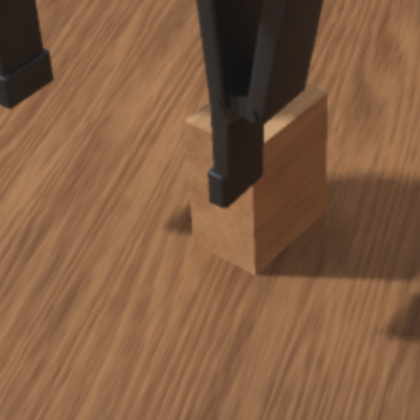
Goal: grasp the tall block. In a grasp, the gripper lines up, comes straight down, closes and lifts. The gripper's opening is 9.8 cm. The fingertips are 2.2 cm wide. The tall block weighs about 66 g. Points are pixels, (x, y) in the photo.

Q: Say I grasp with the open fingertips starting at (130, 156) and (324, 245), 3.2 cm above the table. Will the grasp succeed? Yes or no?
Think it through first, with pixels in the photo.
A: Way in: clear.
The fingers overlap it by 3.4 cm from their tips.
Width at the pads: 3.4 cm
Once gripped, the pads press on it head-on.
Weight: about 66 g
Center of mass: (259, 168), 2.1 cm horizontally from the middle of where it's gripped
The pads can hold that.
Answer: Yes
